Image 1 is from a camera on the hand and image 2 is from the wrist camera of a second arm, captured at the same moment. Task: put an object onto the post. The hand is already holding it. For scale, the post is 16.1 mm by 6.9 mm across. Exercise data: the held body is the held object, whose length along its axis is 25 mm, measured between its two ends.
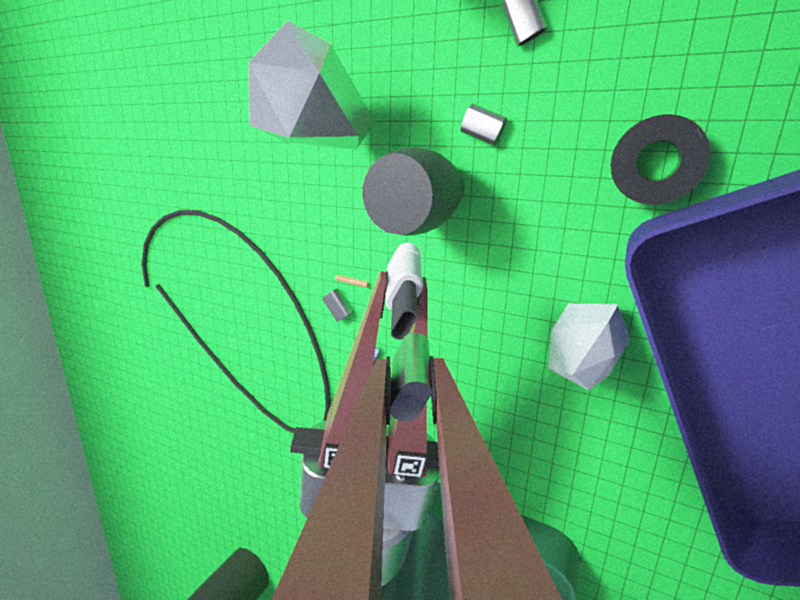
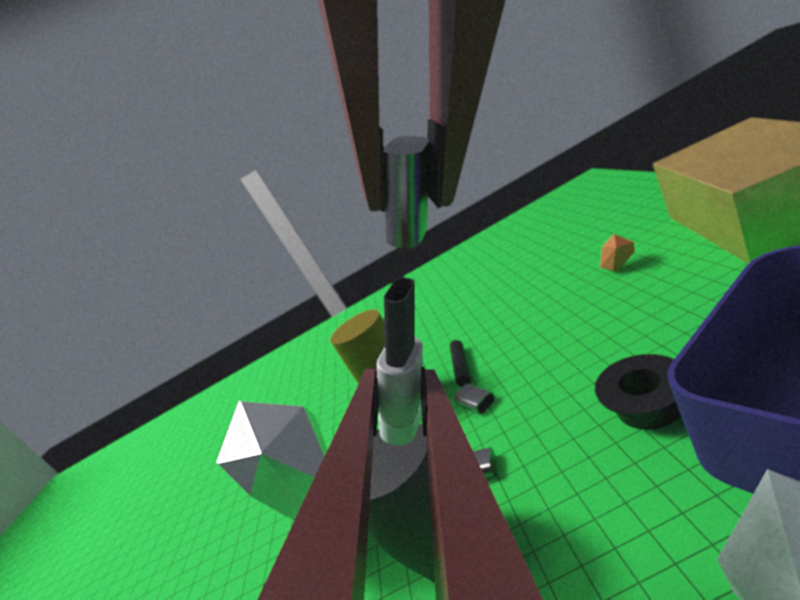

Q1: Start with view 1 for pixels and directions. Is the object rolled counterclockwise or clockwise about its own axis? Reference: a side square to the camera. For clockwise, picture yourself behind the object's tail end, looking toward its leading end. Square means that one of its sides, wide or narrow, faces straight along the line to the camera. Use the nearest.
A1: Clockwise
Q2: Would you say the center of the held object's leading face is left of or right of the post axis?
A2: Right
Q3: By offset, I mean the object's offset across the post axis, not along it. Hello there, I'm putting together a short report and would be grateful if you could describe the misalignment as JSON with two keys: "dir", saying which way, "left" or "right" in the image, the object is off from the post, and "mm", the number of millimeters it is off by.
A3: {"dir": "right", "mm": 2.5}
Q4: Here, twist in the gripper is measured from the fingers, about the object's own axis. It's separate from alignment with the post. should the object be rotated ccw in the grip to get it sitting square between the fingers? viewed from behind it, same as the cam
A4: yes
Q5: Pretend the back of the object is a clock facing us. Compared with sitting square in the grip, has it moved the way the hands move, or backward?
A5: It has moved the way the hands move, 24°.
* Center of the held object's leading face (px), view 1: [410, 352]
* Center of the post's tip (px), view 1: [403, 325]
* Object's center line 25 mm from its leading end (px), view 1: [410, 402]
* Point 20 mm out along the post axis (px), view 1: [403, 356]
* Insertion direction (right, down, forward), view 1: [0.01, -0.52, 0.85]
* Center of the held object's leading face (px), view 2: [407, 233]
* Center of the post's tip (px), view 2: [399, 289]
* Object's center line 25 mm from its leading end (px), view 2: [406, 144]
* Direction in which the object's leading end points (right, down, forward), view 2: [0.01, 0.84, 0.55]
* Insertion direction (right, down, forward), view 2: [0.01, 0.86, 0.52]
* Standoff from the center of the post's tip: 18.1 mm
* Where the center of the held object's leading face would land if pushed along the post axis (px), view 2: [407, 288]
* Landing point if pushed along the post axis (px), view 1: [410, 324]
